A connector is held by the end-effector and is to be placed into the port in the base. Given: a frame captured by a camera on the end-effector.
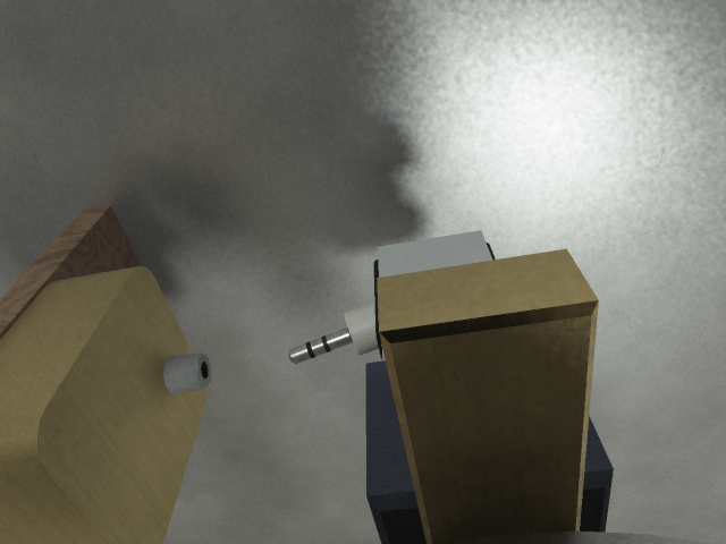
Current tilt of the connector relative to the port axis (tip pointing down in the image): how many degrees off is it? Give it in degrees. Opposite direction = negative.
12
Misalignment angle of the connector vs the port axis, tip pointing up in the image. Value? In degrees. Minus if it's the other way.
-12
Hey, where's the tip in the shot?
(290, 357)
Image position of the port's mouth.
(204, 370)
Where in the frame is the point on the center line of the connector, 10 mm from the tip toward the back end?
(334, 340)
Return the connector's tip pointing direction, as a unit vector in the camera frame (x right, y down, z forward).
[-0.93, 0.36, 0.03]
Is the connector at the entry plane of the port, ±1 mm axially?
no
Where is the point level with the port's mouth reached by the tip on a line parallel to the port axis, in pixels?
(204, 370)
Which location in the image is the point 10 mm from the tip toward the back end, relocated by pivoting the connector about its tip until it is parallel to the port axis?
(336, 350)
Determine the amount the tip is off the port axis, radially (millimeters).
0 mm
